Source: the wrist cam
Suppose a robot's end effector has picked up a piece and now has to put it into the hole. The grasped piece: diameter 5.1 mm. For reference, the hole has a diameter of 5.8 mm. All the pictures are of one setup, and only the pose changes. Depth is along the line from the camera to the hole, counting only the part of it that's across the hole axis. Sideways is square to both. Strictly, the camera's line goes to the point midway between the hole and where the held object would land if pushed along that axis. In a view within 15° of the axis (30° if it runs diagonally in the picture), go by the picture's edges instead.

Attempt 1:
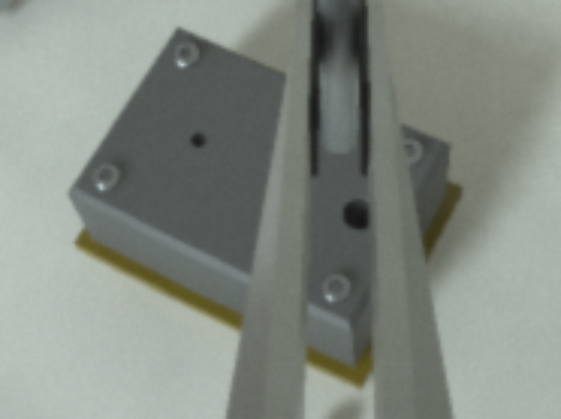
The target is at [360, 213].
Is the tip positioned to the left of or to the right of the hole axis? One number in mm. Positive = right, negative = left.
-2.5

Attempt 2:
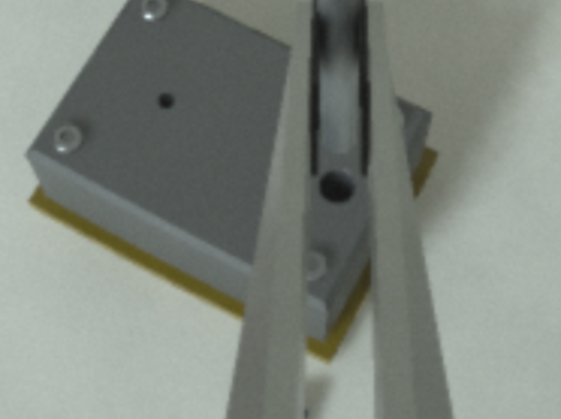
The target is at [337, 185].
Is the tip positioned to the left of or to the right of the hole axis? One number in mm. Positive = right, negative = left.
-0.4

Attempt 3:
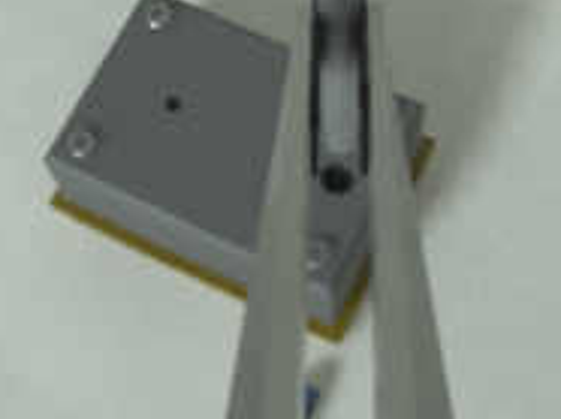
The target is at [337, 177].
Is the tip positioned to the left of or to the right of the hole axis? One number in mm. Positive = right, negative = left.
0.3

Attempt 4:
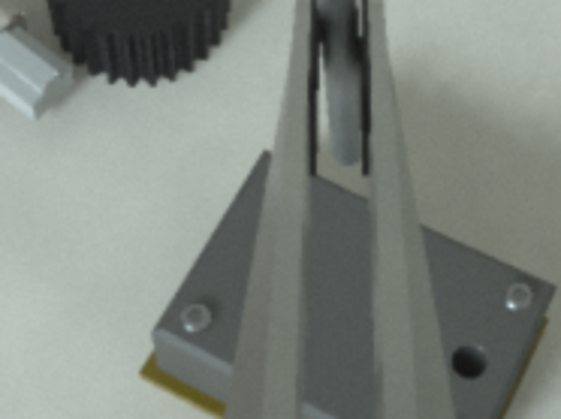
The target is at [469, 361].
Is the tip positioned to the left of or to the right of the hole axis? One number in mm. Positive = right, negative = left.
-28.8

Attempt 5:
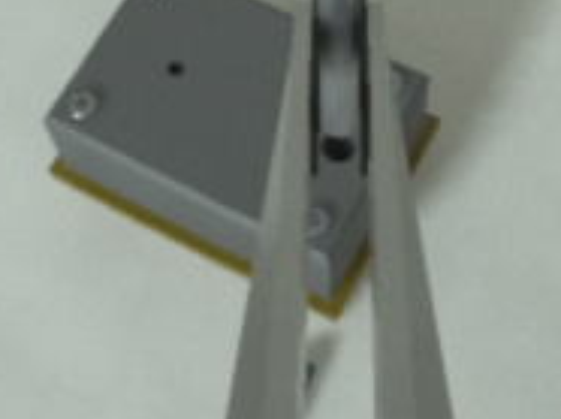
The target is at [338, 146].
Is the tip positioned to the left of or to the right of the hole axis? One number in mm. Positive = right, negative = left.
0.1

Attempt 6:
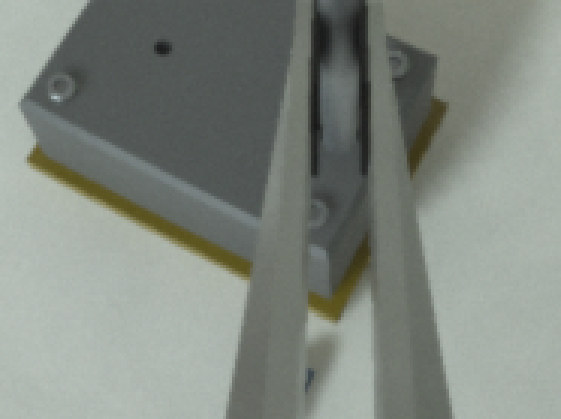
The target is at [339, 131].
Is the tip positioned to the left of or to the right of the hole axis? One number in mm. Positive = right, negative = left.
0.1

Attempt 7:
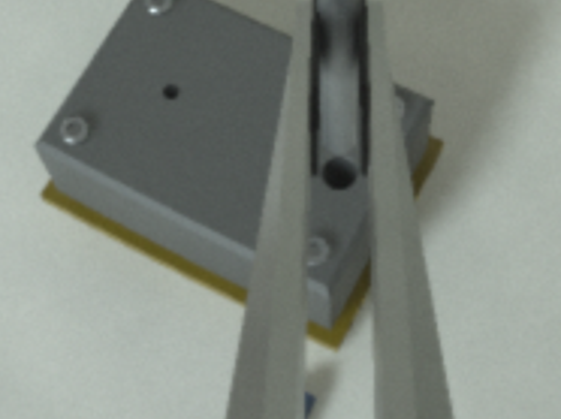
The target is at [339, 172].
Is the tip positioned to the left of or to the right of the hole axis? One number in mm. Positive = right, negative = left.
0.0

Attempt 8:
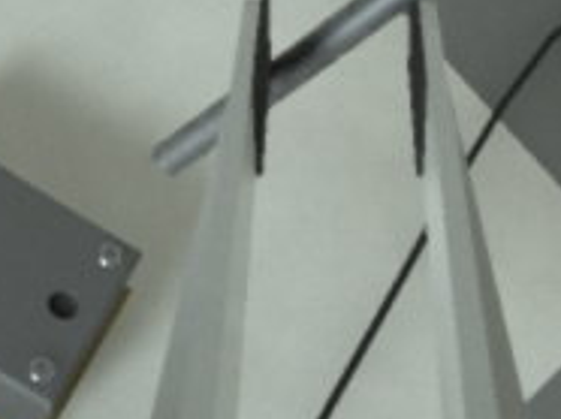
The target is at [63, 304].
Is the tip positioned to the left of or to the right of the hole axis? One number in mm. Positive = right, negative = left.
1.9
